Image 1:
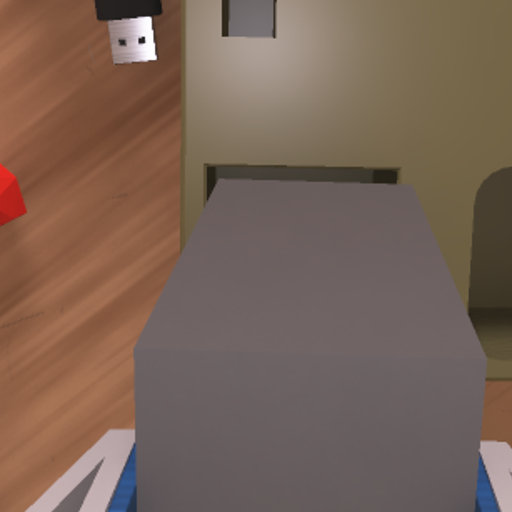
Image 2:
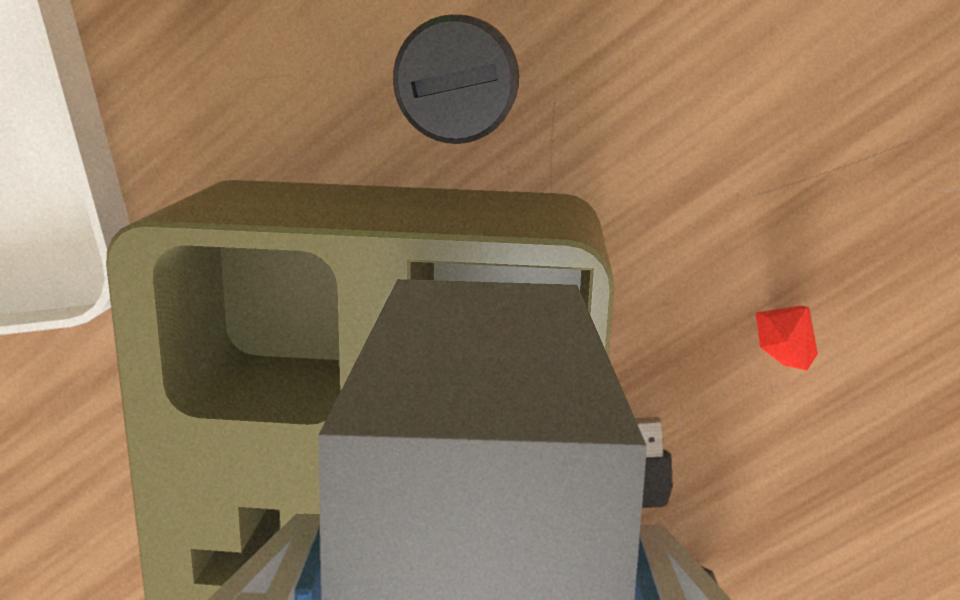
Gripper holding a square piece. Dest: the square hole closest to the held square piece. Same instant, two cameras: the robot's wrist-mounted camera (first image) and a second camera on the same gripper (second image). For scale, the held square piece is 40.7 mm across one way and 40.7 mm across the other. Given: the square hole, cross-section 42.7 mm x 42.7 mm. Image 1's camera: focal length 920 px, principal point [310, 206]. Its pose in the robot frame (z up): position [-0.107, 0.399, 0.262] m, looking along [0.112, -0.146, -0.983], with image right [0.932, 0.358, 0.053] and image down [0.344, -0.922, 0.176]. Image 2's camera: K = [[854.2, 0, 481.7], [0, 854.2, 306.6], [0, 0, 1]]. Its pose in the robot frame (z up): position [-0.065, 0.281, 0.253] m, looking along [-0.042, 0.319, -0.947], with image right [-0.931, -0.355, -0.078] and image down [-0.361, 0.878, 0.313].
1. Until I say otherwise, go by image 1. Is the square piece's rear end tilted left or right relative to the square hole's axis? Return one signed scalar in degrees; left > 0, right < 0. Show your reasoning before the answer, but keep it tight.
Tip at [312, 273]
50 mm back along its center line: [309, 370]
If it were straight, that would be at [330, 350]
The difference has a component of 20.2 px left
At about 6.15 px/mm, that's 20.2 / 6.15 = 3.3 mm
Its rear end leans asin(3.3 / 50) = 4° that way, so its tip points right
Answer: 4
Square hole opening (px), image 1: [300, 262]
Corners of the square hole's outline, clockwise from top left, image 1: [206, 166], [398, 171], [389, 353], [205, 351]
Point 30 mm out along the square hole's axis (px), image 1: [307, 298]
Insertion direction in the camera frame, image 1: [-0.05, -0.18, 0.98]
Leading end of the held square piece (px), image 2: [484, 367]
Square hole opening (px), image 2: [496, 351]
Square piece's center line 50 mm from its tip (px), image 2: [481, 457]
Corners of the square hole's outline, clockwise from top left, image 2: [410, 262], [590, 271], [579, 435], [409, 425]
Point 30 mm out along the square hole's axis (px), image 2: [487, 402]
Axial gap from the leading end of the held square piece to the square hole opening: 10.6 mm
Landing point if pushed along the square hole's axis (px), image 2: [487, 350]
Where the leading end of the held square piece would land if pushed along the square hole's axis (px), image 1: [310, 262]
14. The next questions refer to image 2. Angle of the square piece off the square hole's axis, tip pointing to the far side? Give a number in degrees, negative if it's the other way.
5
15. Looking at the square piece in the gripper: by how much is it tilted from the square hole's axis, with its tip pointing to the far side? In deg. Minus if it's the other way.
5
